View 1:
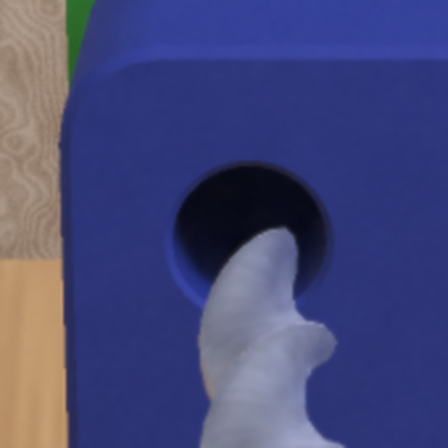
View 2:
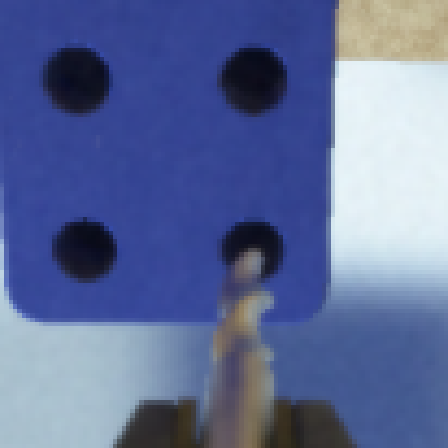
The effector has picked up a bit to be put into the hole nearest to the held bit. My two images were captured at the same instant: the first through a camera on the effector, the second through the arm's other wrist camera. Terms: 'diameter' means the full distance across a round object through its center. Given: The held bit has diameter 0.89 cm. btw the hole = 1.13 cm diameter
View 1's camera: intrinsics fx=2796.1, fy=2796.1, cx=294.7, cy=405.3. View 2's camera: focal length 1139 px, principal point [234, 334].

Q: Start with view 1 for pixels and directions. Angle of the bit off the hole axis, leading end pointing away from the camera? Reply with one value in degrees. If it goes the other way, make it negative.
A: 1
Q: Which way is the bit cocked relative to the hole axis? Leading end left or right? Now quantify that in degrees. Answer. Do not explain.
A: 1 deg left
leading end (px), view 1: [262, 286]
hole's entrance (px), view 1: [249, 242]
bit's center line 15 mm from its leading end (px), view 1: [267, 353]
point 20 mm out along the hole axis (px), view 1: [248, 329]
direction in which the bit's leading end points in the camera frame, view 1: [-0.03, -0.33, 0.94]
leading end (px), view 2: [248, 272]
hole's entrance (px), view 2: [253, 250]
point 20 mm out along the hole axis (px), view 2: [254, 286]
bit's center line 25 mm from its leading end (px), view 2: [244, 326]
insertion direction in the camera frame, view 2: [0.01, -0.36, 0.93]
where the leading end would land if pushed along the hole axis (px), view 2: [248, 252]
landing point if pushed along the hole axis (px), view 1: [262, 237]
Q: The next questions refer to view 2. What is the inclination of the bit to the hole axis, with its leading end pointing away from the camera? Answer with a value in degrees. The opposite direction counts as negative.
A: -1
